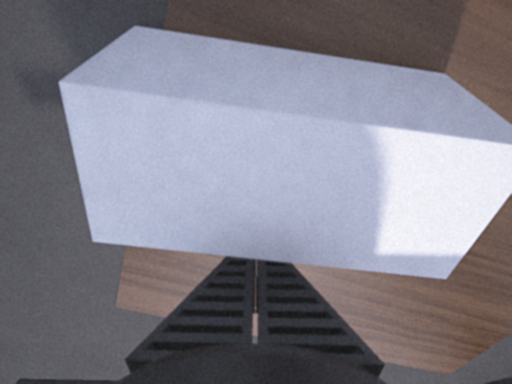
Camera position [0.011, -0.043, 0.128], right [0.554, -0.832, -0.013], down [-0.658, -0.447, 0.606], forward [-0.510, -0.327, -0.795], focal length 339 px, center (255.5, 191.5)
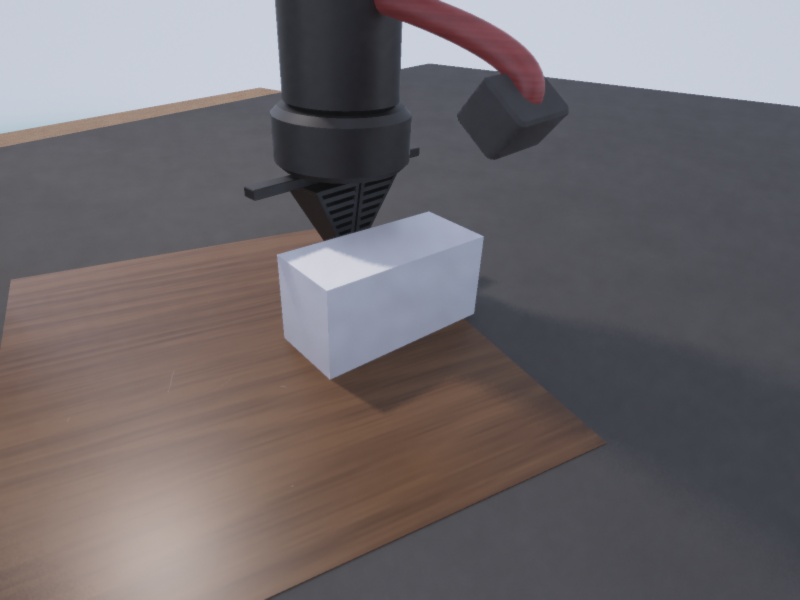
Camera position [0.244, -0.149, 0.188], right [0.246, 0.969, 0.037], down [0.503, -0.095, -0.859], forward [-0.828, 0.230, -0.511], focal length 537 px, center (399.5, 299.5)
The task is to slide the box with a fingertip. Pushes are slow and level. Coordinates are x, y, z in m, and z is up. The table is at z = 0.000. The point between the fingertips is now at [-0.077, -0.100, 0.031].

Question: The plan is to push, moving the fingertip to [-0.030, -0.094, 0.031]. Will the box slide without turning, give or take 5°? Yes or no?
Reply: No
